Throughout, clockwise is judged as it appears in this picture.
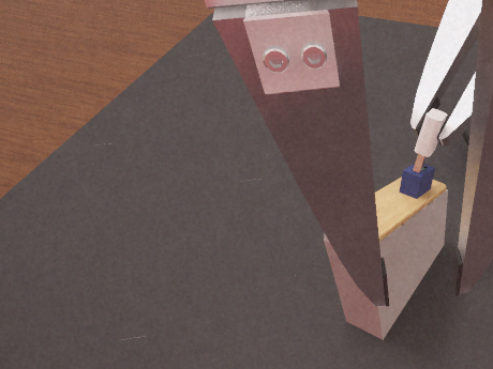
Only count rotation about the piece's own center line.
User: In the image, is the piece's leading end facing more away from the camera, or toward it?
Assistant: Away
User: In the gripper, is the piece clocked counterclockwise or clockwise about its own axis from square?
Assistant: Counterclockwise
